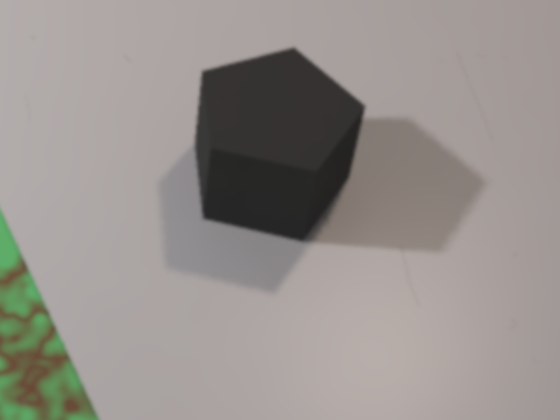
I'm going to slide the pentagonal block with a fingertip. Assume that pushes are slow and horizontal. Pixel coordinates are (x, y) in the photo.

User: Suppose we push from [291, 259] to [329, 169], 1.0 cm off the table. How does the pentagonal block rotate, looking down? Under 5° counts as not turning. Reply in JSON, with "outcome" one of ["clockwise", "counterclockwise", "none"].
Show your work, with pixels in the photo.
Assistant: In the photo, it goes mostly up.
The center of mass is at [271, 144]. Projected to the push's height, it's at [268, 163].
The push's line passes right of the center of mass.
Pushing up, right of the center of mass, turns it counterclockwise.
Answer: {"outcome": "counterclockwise"}
